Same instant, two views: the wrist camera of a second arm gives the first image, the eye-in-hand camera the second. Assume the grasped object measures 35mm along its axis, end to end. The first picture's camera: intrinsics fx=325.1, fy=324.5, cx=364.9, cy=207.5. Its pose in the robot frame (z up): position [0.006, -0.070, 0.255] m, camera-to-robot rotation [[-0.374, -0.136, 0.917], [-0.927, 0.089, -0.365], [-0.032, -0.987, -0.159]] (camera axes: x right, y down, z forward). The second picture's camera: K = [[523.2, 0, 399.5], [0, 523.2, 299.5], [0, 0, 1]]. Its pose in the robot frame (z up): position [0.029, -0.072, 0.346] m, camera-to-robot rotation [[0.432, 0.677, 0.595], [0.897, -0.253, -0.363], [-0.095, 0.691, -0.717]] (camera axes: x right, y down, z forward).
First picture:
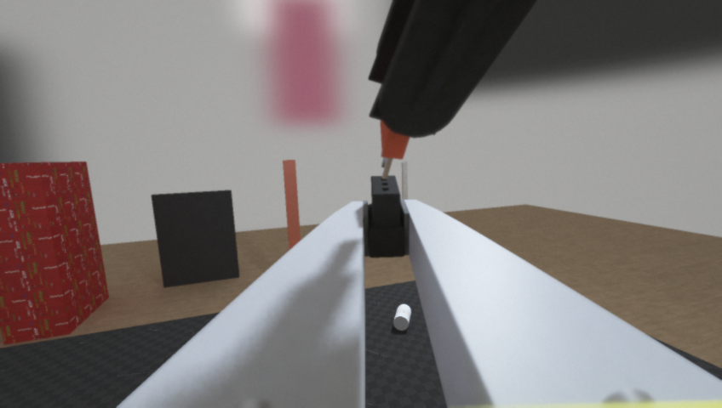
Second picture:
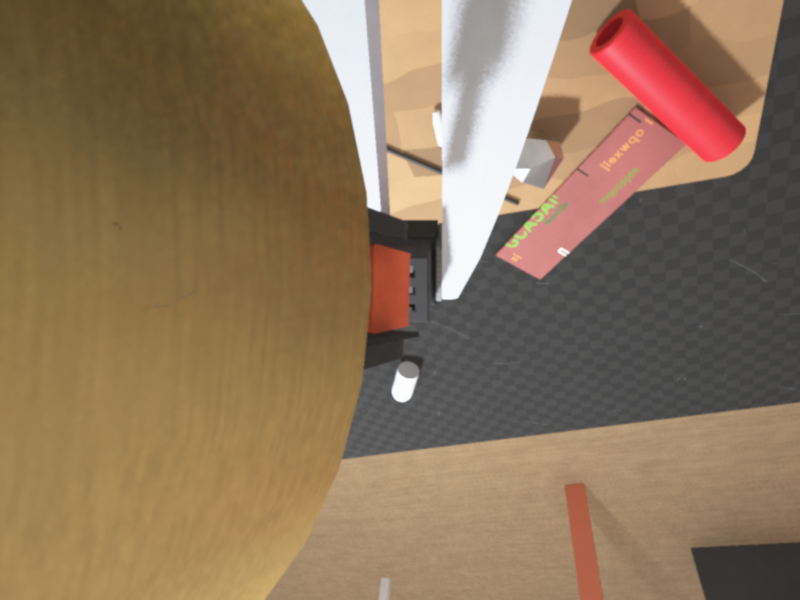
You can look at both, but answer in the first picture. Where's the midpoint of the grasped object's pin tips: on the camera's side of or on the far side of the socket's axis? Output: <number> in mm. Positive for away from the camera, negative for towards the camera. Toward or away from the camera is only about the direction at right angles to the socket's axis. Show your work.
The first picture: tip at (383, 166), socket at (384, 184)
The second picture: tip at (409, 289), socket at (411, 290)
Let g be the gap along the axis, d the offset away from the first picture's camera, and s the offset to the right in the first picture
s ≈ -0.2 mm
In the first picture it looks 6.0 mm out along the axis: 0.94 g + 0.34 d = 6.0
In the second picture it looks -0.1 mm out along the axis: 0.47 g + 0.87 d + 0.12 s = -0.1
Solving: g = 8.0 mm, d = -4.4 mm
Answer: -4.4
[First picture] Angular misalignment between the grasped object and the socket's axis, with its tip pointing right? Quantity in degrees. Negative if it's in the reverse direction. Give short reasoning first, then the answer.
Tip at (383, 166)
10 mm back along its center line: (390, 143)
If it were straight, that would be at (383, 135)
The difference has a component of 6.4 px right
At about 3.19 px/mm, that's 6.4 / 3.19 = 2.0 mm
Its rear end leans asin(2.0 / 10) = 12° that way, so its tip points left
Answer: -12
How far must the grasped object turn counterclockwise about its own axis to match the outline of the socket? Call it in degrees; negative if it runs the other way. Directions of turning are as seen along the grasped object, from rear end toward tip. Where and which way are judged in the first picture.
-2
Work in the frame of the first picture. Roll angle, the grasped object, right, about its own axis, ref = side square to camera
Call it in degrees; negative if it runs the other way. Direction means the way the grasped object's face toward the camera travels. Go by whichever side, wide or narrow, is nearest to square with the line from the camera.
13
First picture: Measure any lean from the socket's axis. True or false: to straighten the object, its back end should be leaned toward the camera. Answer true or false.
false
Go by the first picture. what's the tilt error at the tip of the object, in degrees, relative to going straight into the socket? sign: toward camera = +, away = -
-27°
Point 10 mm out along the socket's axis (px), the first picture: (384, 156)
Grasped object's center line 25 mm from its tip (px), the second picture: (376, 289)
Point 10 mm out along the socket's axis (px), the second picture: (407, 309)
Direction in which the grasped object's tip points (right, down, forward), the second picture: [0.28, -0.01, 0.96]
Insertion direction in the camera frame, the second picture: [0.11, -0.48, 0.87]
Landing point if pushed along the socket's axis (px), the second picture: (412, 275)
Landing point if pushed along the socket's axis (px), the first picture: (384, 188)
